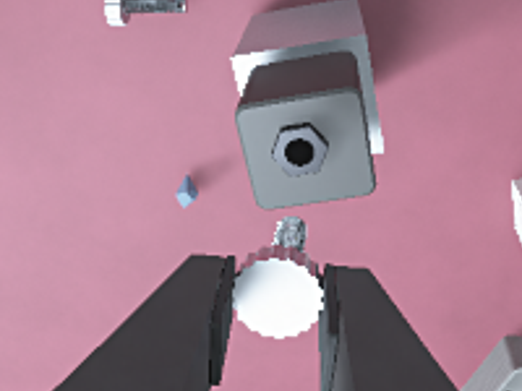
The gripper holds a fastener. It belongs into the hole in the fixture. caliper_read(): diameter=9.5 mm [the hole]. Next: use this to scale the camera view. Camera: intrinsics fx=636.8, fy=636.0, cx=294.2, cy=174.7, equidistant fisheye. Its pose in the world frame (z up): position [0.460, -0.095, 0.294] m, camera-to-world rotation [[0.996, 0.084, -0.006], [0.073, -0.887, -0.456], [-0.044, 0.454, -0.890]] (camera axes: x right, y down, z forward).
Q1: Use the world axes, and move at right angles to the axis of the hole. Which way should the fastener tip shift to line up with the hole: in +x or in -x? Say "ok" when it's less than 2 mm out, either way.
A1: ok
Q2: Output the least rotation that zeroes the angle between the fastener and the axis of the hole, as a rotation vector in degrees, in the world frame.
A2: [8, 3, 0]
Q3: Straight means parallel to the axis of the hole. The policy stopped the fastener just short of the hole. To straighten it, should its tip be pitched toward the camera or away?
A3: Its tip should be pitched toward the camera.
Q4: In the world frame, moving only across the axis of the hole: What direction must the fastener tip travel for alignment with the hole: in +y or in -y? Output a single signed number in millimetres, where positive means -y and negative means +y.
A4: -4.1
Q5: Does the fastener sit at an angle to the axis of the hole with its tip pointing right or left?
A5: right
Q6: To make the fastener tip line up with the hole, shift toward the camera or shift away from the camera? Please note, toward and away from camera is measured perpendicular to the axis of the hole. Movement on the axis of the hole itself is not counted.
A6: toward
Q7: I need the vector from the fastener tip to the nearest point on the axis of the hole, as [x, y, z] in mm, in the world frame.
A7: [0.2, 4.1, 0.0]
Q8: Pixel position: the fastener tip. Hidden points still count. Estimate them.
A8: [292, 229]
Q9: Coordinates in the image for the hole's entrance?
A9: [299, 152]
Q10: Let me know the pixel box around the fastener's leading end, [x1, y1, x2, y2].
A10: [277, 215, 307, 242]
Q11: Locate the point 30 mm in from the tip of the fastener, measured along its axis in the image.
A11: [279, 285]
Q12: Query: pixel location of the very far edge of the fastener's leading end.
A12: [291, 242]
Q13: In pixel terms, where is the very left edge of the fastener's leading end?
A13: [277, 227]
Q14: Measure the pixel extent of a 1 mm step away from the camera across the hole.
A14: 3.0
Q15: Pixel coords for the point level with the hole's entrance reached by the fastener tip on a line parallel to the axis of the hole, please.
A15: [298, 164]
